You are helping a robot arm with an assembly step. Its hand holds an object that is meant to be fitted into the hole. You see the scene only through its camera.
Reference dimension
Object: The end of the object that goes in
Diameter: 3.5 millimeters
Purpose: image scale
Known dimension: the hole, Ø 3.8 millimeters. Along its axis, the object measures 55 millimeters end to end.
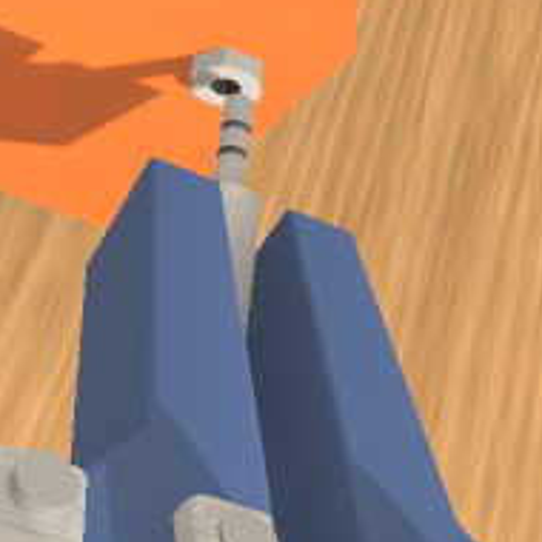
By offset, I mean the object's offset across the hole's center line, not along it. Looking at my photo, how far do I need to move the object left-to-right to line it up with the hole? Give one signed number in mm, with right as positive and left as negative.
-1.9 mm
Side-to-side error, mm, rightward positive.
1.9 mm
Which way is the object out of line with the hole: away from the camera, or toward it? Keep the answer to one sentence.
It is out of line toward the camera.
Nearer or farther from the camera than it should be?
nearer
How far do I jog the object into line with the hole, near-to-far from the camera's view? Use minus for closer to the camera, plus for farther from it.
+3.6 mm
